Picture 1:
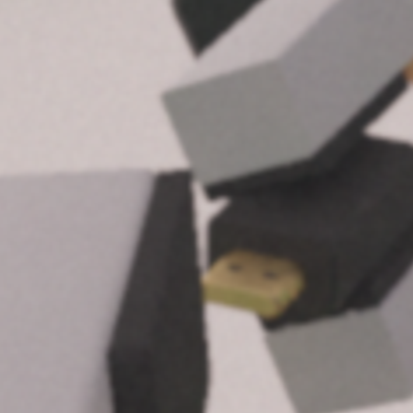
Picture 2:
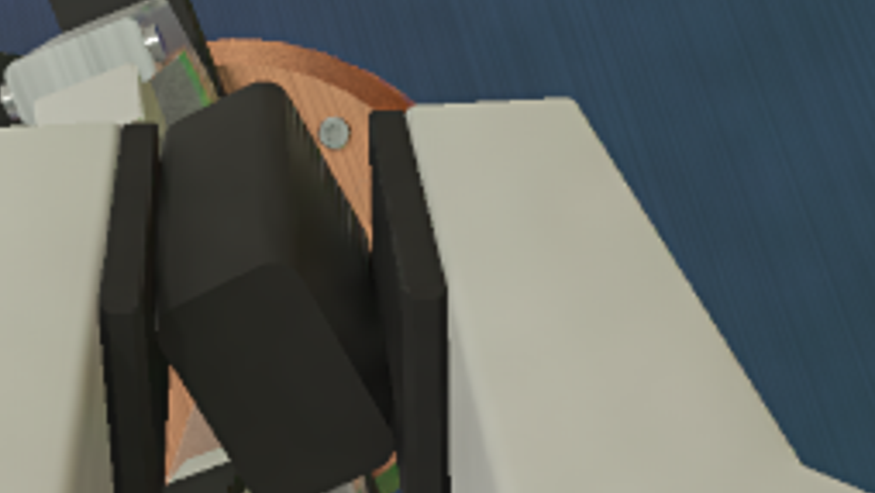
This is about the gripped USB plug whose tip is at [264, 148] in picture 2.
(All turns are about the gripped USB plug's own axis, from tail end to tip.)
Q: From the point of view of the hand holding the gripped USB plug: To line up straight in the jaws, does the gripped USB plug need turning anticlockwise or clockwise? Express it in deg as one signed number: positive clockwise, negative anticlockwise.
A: +25

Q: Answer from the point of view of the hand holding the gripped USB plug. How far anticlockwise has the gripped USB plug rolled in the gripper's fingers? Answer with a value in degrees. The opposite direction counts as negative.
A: +25

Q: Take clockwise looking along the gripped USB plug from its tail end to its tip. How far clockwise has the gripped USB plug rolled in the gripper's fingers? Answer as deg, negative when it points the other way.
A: -25

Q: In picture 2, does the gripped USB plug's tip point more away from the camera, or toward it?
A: Away

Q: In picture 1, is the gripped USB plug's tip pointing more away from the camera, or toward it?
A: Toward

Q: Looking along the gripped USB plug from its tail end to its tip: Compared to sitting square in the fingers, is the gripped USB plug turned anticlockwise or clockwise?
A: Anticlockwise
